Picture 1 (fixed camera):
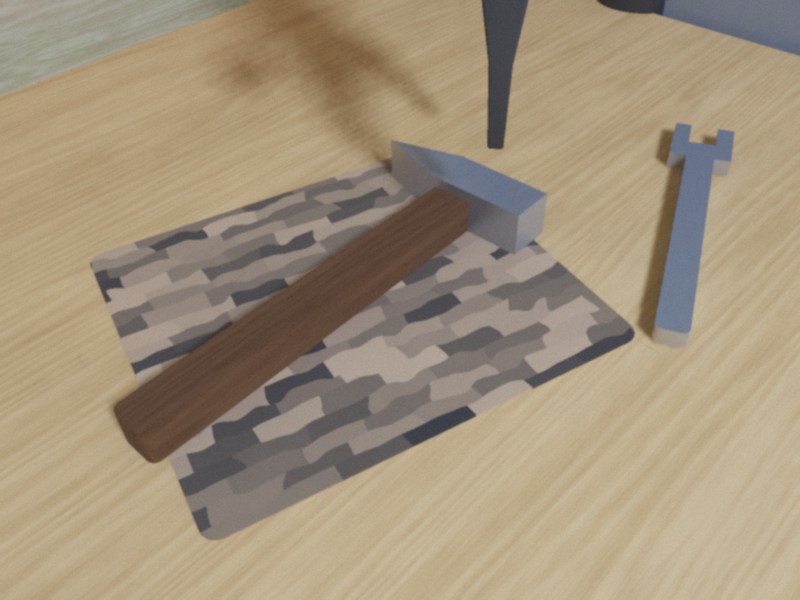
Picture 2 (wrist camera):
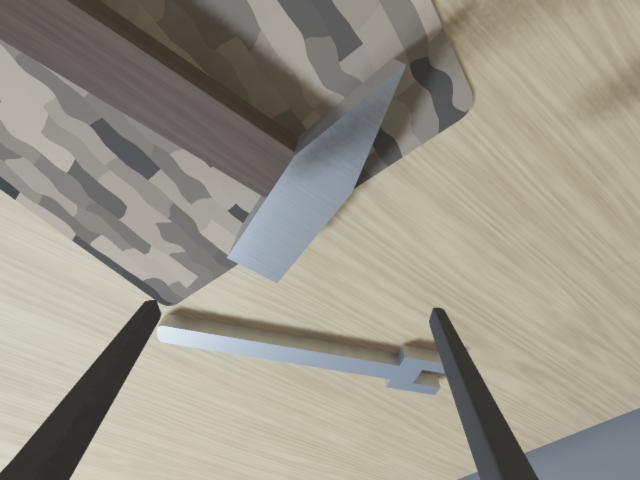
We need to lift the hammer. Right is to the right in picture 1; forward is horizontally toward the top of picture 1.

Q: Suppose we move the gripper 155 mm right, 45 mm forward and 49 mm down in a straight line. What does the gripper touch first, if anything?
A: Nothing
